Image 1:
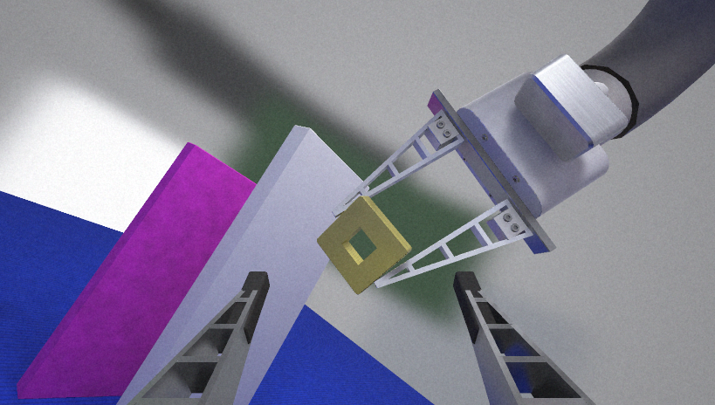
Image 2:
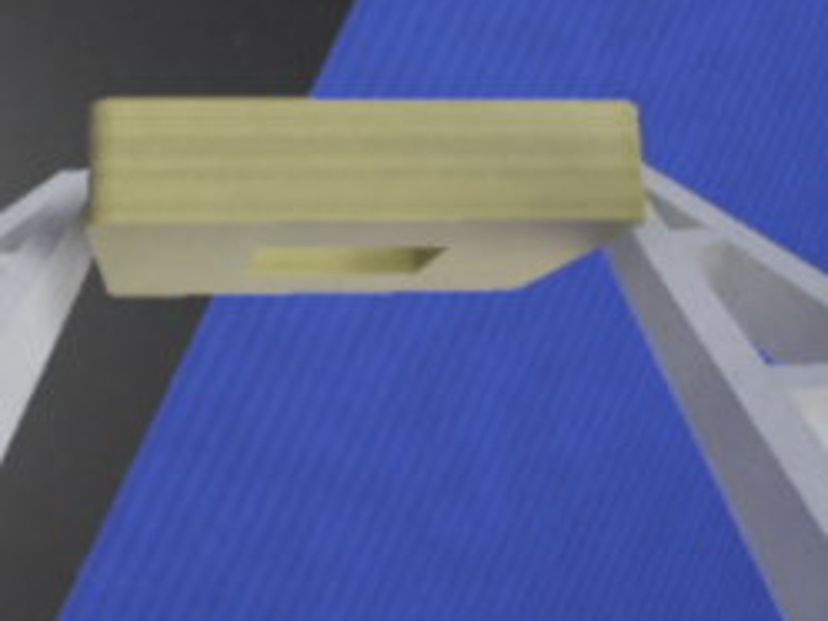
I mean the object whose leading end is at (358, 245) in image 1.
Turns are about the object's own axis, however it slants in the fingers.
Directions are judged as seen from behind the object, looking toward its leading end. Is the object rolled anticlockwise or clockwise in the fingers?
clockwise
